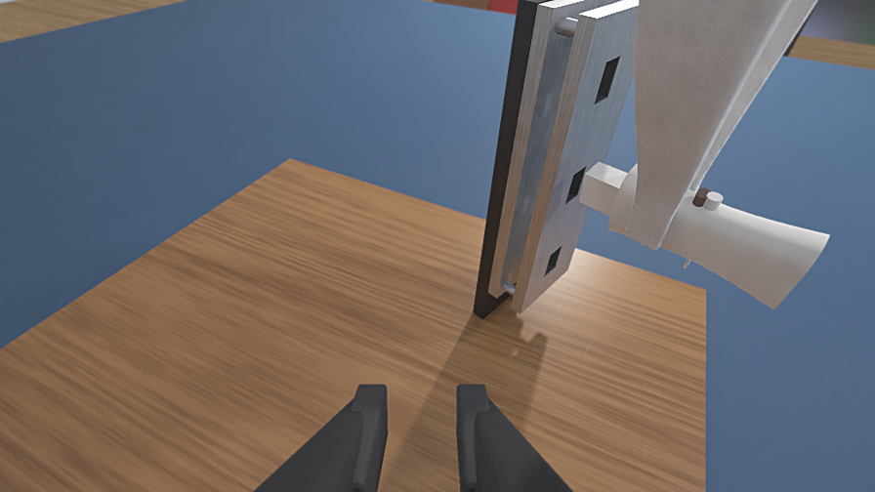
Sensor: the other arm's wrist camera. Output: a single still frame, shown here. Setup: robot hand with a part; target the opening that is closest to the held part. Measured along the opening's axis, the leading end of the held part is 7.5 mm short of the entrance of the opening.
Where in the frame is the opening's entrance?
(575, 185)
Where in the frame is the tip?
(588, 181)
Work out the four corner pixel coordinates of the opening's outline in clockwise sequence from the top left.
(573, 175), (585, 166), (577, 195), (565, 203)
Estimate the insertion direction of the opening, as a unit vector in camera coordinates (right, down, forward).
[-0.72, -0.48, 0.50]
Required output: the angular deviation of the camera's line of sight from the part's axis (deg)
72°
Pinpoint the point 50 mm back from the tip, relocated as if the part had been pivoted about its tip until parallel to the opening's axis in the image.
(730, 246)
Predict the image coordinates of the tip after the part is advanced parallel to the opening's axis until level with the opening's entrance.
(570, 173)
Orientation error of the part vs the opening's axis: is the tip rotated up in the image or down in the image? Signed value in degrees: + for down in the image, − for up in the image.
1
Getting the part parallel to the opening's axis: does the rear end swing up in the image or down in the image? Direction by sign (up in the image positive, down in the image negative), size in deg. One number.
-1
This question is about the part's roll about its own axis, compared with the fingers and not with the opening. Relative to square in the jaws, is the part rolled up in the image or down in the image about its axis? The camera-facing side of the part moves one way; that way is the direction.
up
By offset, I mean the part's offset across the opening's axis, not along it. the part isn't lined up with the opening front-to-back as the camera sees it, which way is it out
forward, toward the camera
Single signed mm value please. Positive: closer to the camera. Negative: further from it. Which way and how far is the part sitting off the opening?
12
